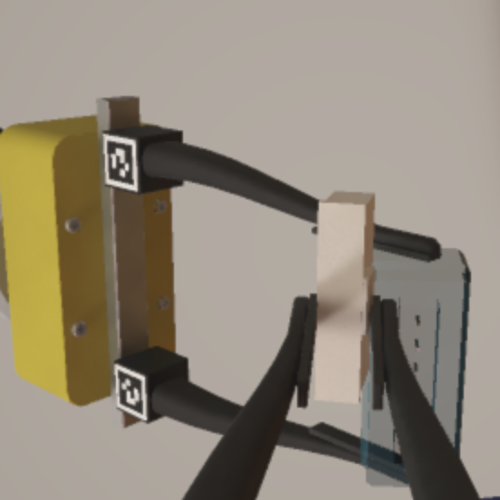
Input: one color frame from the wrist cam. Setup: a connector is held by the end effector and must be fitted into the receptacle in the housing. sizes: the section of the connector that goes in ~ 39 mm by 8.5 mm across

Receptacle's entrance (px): (416,387)
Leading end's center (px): (352,282)
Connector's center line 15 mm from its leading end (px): (340,302)
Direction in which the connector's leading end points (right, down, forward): [0.16, -0.23, 0.96]
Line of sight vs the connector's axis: 18 degrees
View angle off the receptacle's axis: 25 degrees
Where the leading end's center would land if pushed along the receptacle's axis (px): (353,266)
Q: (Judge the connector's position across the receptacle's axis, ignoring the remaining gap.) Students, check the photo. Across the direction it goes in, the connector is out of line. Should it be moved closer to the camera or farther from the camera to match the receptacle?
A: Farther
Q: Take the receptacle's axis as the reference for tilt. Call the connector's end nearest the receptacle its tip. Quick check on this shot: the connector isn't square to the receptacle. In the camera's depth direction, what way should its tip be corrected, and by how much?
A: Toward the camera, 3°
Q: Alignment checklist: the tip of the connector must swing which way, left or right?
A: left
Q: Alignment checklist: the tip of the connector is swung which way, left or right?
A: right
